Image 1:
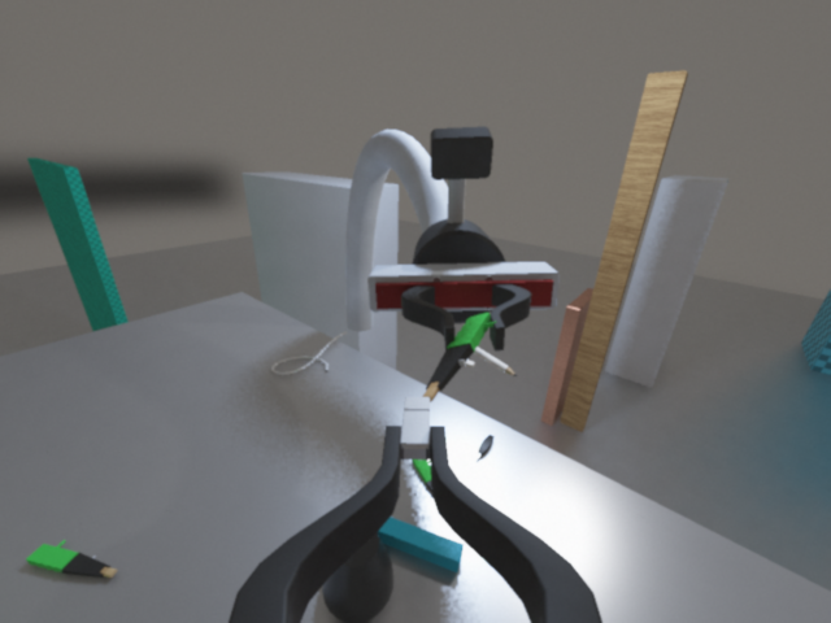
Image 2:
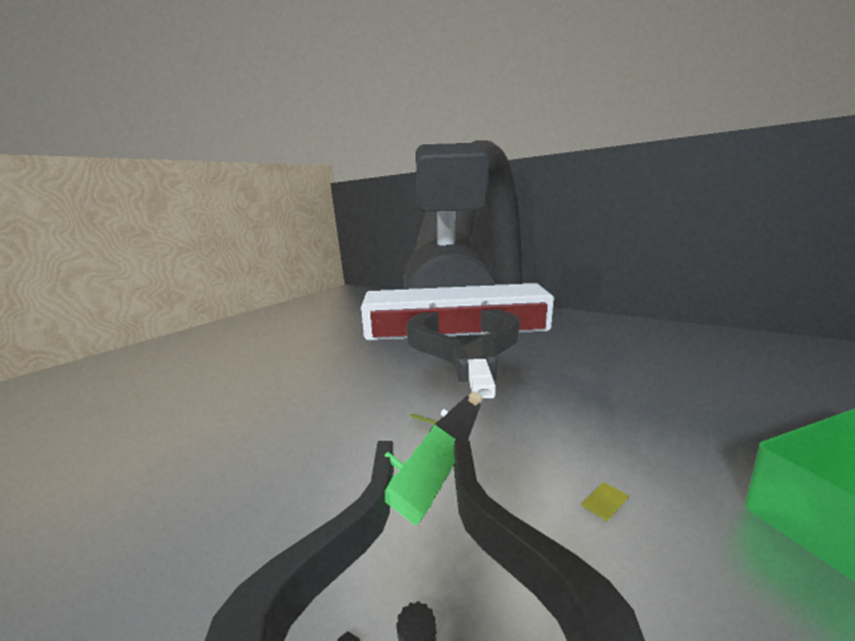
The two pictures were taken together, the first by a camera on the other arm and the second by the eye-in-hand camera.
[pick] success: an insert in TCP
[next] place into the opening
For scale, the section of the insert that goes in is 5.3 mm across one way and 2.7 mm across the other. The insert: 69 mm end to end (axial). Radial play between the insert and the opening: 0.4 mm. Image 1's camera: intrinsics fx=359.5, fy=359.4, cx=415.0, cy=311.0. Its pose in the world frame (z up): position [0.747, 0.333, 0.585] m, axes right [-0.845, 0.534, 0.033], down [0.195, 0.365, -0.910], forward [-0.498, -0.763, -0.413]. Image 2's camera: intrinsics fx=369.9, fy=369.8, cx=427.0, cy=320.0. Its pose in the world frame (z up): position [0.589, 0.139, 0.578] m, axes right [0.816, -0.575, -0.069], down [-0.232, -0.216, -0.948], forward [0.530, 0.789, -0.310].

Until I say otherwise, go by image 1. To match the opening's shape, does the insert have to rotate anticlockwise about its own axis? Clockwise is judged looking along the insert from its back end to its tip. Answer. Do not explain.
Yes
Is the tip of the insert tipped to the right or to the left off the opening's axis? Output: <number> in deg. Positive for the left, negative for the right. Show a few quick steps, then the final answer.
Tip at [426, 399]
50 mm back along its center line: [469, 336]
If it were straight, that would be at [427, 341]
The difference has a component of 40.8 px to the right
At about 2.0 px/mm, that's 40.8 / 2.0 = 20.4 mm
Its back end leans asin(20.4 / 50) = 24° that way, so its tip points to the left
Answer: 24
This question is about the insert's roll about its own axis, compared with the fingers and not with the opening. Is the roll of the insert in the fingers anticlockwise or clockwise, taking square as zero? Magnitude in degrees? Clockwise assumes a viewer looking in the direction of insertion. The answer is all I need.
27 degrees clockwise
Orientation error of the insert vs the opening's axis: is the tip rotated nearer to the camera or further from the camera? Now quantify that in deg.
8 degrees further
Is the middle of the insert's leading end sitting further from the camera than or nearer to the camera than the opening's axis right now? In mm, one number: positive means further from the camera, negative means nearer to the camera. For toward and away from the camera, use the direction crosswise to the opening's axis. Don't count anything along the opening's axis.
-0.2
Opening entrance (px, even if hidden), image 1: [417, 403]
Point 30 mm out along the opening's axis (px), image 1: [419, 363]
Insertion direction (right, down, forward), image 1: [-0.04, 0.36, -0.93]
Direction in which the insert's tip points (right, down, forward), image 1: [-0.44, 0.43, -0.79]
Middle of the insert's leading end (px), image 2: [477, 395]
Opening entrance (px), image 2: [484, 392]
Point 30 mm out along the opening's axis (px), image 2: [497, 437]
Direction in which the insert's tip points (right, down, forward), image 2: [0.40, -0.23, 0.89]
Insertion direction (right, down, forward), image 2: [-0.01, -0.36, 0.93]
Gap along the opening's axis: 2.6 mm
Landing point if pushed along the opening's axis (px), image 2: [476, 392]
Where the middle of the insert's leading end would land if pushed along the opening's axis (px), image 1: [426, 403]
